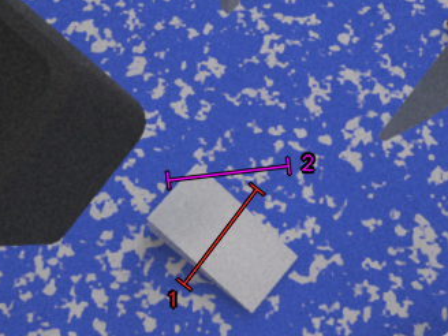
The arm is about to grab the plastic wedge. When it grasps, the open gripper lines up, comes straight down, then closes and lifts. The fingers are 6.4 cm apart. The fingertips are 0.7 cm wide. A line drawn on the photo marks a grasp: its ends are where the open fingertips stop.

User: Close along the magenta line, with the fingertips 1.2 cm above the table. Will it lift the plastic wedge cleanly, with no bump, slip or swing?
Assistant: No.
